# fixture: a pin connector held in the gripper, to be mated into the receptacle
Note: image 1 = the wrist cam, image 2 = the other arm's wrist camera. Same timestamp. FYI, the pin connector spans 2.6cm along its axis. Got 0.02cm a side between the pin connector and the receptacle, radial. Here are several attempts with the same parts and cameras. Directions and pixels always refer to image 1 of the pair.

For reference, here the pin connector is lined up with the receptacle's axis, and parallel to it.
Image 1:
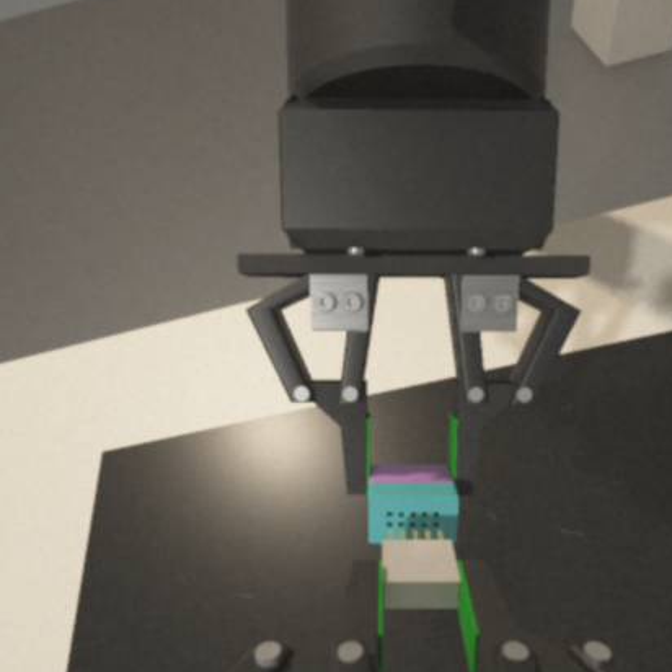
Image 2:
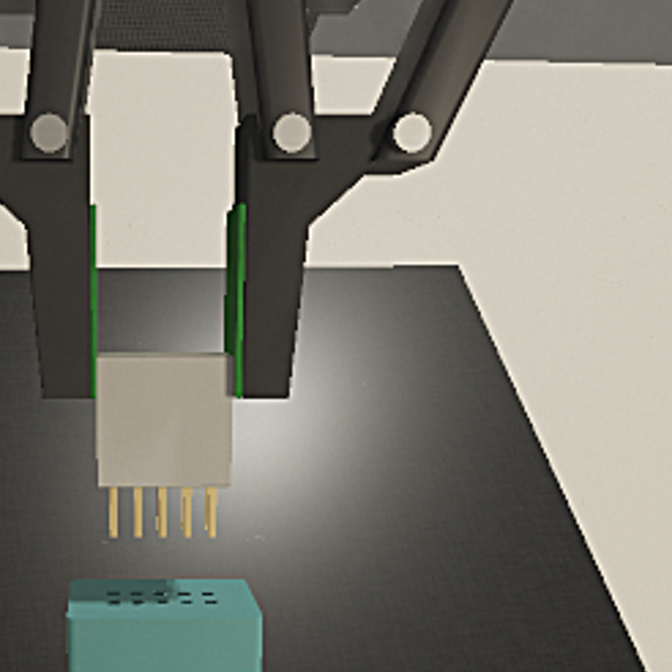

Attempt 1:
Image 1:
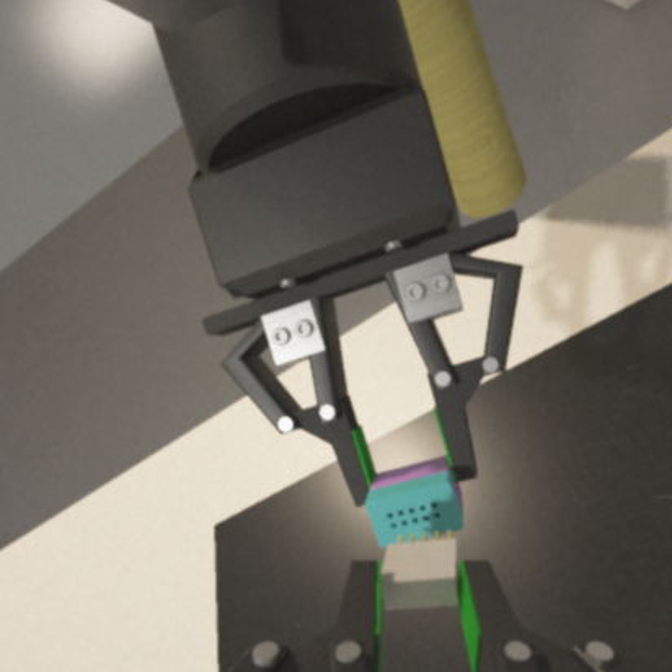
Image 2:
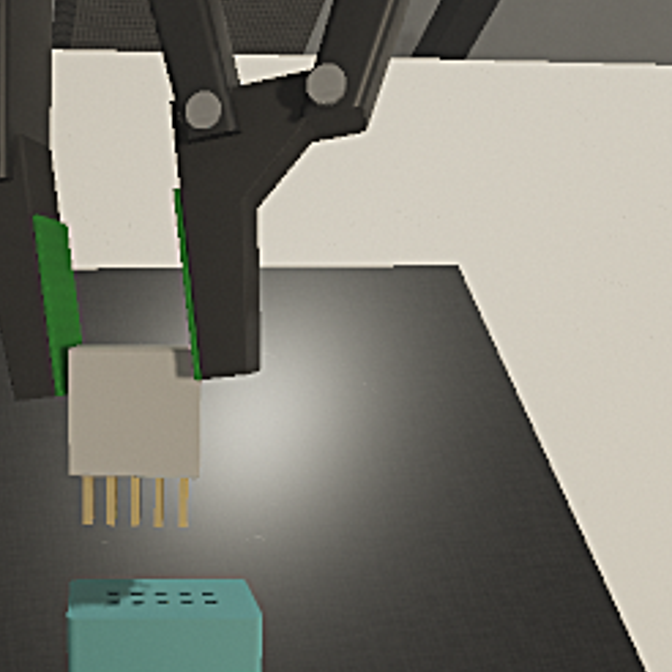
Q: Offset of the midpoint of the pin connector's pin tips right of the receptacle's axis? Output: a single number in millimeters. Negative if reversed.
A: 4.6
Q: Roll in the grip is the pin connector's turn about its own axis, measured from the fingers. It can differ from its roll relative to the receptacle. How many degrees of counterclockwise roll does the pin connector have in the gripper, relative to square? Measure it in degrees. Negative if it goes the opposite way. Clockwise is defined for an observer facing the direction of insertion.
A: 11
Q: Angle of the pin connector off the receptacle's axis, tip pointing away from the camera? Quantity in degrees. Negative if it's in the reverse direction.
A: 0
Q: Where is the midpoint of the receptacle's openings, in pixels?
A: (413, 515)
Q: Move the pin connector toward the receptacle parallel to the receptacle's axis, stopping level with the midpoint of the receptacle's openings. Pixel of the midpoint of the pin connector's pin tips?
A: (427, 522)

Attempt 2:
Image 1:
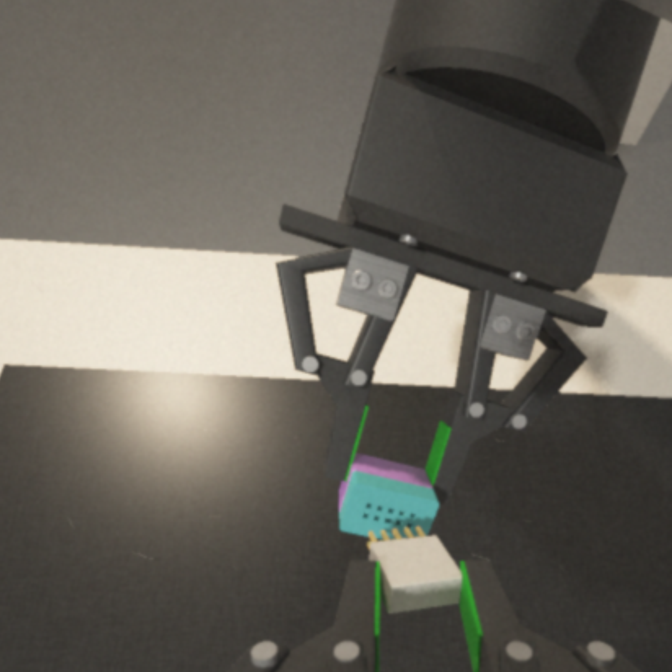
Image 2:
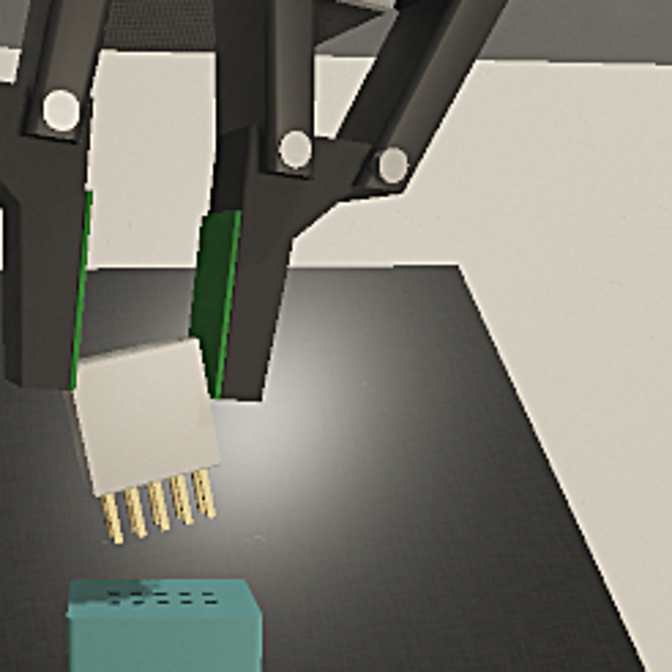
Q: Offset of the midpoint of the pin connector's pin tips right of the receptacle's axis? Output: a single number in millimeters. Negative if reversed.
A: 0.0
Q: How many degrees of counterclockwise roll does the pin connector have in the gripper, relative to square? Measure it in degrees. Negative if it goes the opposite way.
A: -5
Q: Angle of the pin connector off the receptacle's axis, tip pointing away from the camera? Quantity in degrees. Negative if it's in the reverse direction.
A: -4
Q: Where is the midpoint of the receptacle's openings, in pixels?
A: (389, 516)
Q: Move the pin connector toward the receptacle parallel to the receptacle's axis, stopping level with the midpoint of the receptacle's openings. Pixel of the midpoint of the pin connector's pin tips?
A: (389, 516)

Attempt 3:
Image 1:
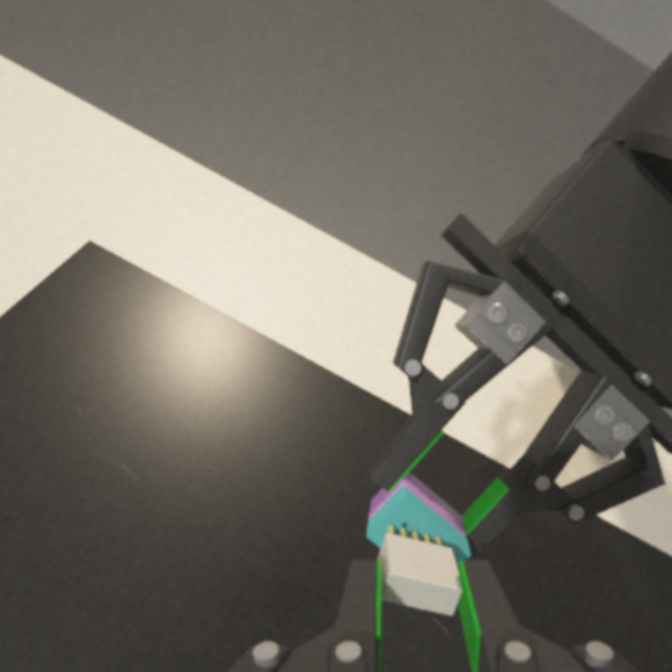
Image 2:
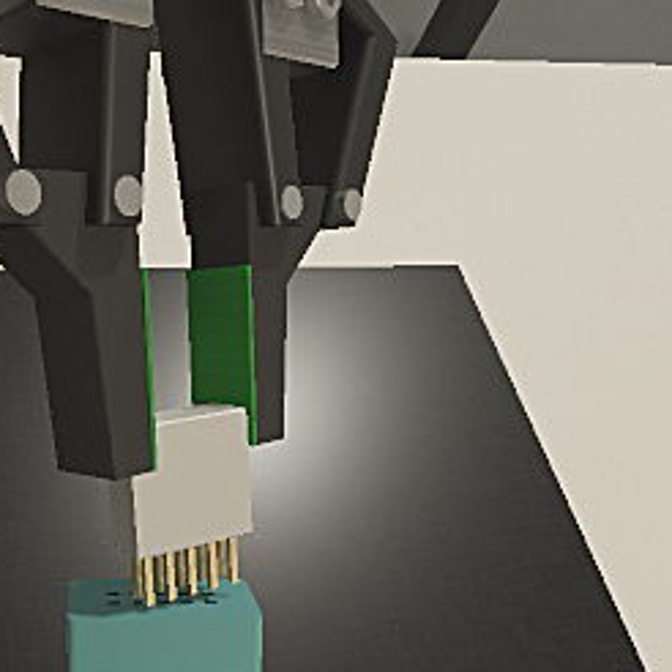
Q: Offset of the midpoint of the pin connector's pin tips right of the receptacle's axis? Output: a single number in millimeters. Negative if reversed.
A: -1.8
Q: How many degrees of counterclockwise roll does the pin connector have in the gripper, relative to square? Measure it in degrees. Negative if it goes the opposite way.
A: -16
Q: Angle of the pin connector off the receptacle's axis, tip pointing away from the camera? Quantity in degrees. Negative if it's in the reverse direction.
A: -2
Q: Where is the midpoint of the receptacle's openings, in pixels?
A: (418, 544)
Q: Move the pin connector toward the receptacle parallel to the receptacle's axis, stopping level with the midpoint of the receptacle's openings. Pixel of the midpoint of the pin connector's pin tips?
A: (411, 535)
